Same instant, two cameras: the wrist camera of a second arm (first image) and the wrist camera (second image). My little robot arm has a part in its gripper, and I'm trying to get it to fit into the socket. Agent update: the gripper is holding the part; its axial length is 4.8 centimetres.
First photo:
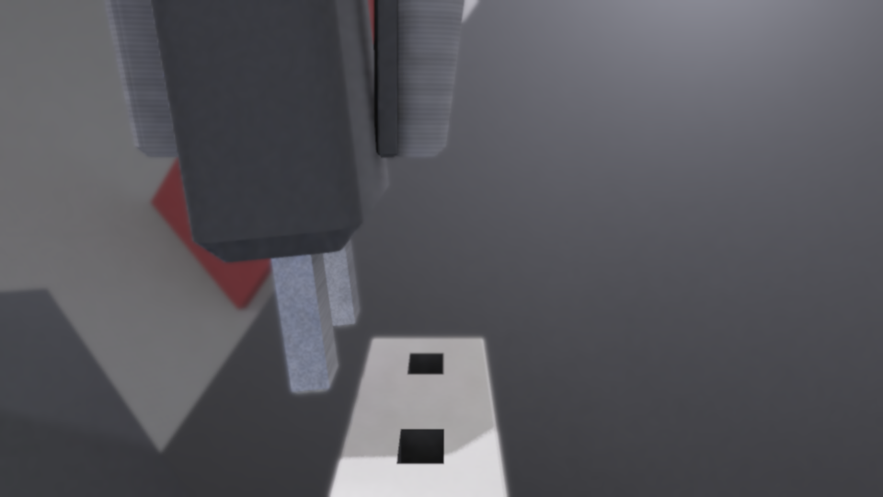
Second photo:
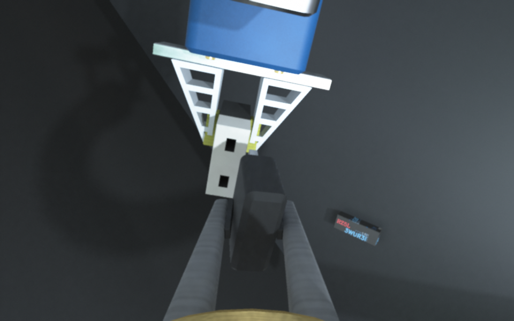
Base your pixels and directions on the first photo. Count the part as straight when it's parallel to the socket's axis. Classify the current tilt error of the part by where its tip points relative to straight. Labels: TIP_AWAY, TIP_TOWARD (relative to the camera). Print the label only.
TIP_TOWARD
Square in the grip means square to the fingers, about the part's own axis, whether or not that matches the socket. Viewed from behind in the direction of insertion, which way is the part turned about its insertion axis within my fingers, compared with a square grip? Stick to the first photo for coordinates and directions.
Clockwise
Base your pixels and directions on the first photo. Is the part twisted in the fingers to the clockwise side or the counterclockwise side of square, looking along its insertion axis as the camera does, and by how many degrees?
the clockwise side, 10 degrees
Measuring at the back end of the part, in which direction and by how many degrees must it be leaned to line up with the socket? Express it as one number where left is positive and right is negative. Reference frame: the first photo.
-5°
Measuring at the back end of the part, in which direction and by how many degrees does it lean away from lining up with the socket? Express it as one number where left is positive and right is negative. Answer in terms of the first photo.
+5°
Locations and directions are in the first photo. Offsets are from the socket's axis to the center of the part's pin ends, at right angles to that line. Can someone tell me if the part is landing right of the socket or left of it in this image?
It's landing left of it.
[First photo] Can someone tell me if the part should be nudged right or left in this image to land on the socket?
It should be nudged right.
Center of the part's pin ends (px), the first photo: (332, 348)
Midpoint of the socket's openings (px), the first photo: (424, 399)
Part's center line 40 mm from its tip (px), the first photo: (285, 12)
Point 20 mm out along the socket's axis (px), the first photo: (422, 247)
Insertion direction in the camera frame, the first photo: [0.00, 0.97, 0.25]
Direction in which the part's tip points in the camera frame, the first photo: [0.10, 0.98, 0.19]
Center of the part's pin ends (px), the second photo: (247, 173)
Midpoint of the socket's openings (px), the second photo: (227, 163)
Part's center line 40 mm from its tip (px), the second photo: (255, 224)
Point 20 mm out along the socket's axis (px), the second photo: (224, 182)
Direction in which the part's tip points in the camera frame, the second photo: [-0.10, -0.50, 0.86]
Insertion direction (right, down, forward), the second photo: [-0.02, -0.43, 0.90]
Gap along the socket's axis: 0.7 cm
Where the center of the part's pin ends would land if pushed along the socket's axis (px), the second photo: (248, 167)
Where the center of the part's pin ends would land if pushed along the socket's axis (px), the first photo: (334, 400)
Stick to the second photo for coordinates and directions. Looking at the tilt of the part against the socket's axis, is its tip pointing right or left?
Left
